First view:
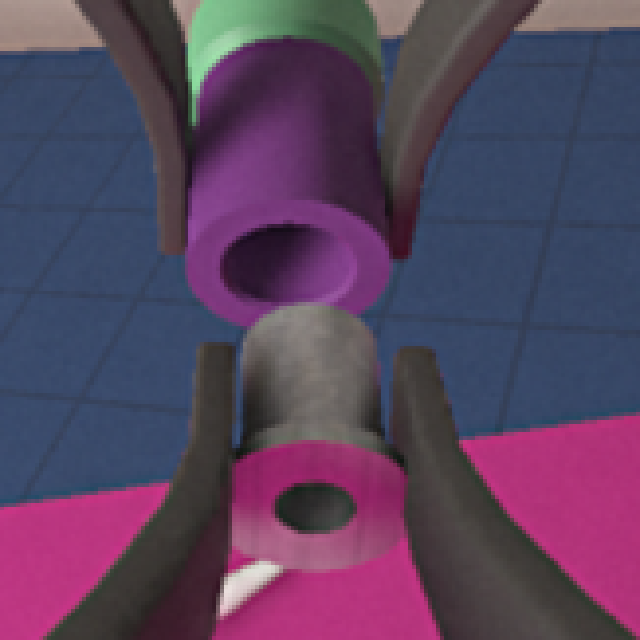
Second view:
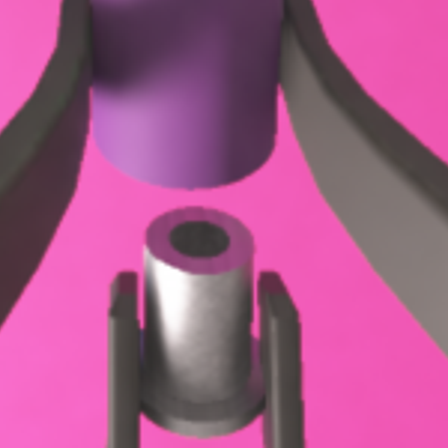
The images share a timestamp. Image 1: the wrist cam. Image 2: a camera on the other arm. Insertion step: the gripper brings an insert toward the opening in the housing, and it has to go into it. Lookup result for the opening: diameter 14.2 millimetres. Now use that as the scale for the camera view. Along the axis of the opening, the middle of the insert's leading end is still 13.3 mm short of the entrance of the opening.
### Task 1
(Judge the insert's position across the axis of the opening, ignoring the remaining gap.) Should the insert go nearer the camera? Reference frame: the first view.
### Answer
No
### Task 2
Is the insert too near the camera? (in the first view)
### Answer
Yes
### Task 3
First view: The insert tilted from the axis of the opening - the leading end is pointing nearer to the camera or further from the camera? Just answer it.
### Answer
Further
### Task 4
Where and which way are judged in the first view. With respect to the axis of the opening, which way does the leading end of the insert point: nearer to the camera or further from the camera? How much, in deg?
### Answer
7 deg further
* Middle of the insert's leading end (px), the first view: (309, 352)
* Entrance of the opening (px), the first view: (288, 269)
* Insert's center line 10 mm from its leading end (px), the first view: (312, 431)
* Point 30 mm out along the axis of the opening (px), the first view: (292, 519)
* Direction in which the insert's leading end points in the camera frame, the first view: [0.02, -0.54, 0.84]
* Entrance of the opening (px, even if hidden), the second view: (184, 128)
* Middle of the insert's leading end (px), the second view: (199, 238)
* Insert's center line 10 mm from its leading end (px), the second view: (198, 314)
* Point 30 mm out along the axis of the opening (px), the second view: (180, 332)
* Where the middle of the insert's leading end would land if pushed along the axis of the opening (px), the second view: (201, 143)
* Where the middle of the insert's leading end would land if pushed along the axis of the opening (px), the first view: (306, 252)
